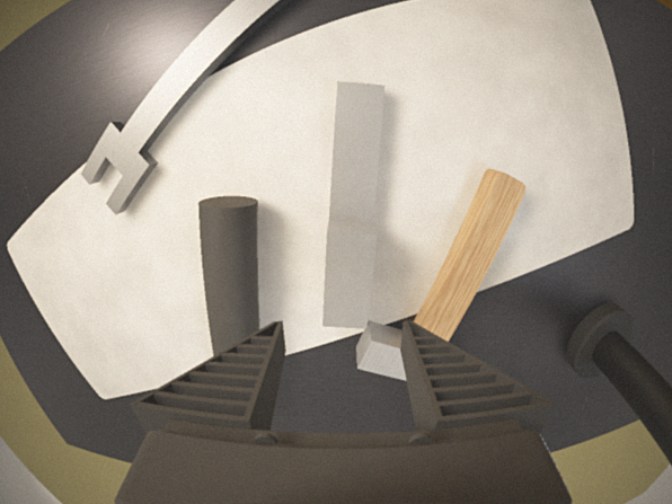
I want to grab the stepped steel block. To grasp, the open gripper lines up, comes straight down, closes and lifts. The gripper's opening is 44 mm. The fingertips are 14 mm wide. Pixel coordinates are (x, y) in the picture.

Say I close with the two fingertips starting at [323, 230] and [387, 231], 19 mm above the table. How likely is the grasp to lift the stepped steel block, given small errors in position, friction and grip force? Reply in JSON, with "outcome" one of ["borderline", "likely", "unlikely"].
{"outcome": "likely"}
